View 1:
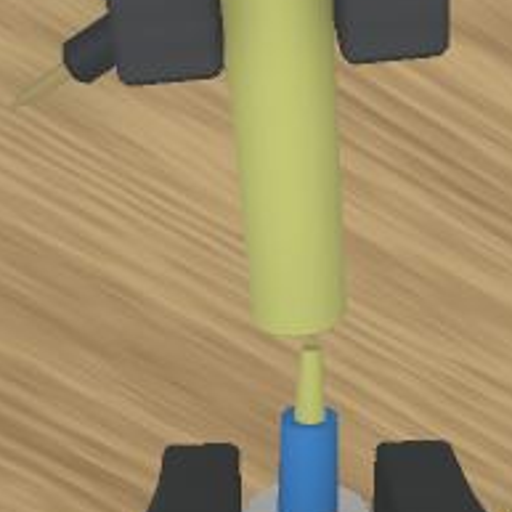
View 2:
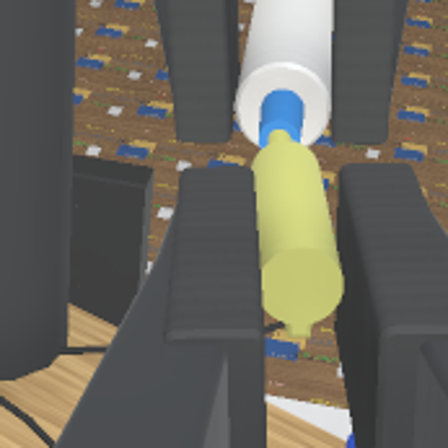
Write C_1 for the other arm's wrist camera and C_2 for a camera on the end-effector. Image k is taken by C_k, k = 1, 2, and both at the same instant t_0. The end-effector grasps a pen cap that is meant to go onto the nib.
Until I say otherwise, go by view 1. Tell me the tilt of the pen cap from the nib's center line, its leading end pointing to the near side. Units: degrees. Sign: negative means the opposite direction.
-5
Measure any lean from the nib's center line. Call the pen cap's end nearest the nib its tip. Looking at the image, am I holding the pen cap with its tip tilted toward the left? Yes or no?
No
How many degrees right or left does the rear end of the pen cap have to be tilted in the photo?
5° right.
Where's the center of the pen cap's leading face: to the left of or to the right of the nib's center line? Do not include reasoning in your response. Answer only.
left
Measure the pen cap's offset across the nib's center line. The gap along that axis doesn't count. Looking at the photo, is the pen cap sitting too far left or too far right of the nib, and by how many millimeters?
Too far left, 1.2 mm
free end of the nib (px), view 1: (311, 347)
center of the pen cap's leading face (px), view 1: (299, 316)
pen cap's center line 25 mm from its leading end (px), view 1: (278, 29)
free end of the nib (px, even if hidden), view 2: (276, 162)
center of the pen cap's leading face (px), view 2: (285, 172)
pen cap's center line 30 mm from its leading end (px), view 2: (298, 271)
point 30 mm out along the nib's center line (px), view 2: (264, 277)
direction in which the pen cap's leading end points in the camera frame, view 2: [0.00, -0.45, 0.89]
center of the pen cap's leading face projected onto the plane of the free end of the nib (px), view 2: (286, 162)
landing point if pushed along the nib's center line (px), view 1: (298, 348)
